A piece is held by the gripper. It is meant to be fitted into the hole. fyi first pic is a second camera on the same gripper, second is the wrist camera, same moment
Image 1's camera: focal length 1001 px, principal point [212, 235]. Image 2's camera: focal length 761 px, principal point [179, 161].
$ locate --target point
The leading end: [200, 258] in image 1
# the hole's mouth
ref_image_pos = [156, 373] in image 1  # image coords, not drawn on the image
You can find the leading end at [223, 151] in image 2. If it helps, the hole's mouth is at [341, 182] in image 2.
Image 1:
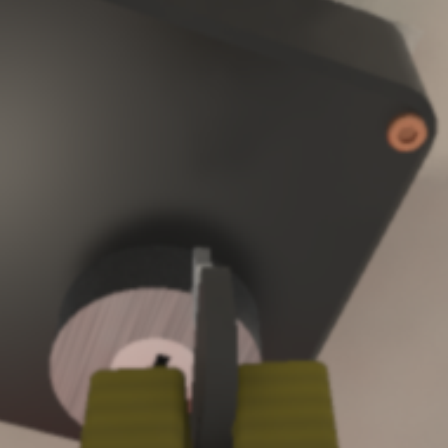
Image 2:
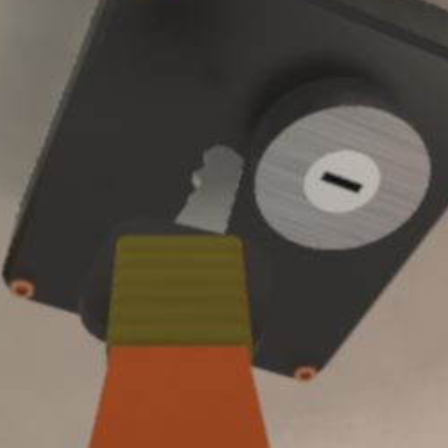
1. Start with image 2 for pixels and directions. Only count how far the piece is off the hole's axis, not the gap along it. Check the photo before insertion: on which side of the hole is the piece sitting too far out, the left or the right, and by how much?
The left, 19.5 mm
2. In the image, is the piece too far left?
Yes
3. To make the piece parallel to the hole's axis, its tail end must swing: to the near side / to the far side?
far side
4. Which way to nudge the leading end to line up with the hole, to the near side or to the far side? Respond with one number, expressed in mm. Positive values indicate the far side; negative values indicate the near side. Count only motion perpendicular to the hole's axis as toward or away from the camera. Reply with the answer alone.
13.2
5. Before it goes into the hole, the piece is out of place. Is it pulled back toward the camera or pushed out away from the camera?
Pulled back
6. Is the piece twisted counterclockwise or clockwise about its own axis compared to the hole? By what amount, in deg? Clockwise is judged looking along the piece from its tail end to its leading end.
counterclockwise, 16°
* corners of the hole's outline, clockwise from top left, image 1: [157, 352], [171, 356], [154, 394], [141, 390]
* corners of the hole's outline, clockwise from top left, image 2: [325, 170], [363, 184], [357, 193], [319, 179]
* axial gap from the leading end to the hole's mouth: 2.1 mm
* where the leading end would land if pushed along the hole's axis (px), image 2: [222, 144]
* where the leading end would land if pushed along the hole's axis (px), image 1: [200, 250]
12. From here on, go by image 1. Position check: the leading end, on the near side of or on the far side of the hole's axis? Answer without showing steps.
near side
